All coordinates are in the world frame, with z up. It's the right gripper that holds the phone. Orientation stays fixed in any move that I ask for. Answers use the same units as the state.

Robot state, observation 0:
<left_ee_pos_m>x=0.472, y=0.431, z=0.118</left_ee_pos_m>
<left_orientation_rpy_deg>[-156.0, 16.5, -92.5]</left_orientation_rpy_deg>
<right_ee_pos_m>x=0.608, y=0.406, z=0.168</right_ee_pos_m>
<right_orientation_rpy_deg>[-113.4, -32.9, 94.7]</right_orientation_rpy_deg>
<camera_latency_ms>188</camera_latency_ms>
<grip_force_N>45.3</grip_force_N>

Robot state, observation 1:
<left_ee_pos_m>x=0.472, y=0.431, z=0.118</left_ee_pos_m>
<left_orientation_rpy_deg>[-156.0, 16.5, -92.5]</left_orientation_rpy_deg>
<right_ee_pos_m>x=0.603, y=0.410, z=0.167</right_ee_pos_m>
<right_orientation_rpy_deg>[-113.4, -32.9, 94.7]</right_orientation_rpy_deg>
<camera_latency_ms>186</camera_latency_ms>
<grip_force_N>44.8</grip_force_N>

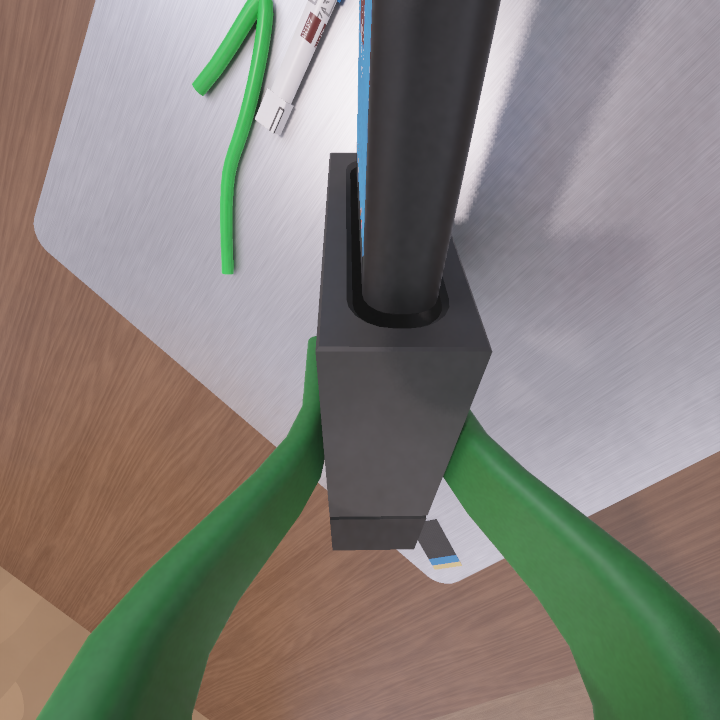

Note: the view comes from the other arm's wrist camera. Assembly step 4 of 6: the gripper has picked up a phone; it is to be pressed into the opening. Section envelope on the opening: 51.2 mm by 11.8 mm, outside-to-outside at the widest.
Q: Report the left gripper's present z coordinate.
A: 0.118
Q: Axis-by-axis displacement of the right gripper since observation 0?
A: x=-0.005, y=0.004, z=-0.001
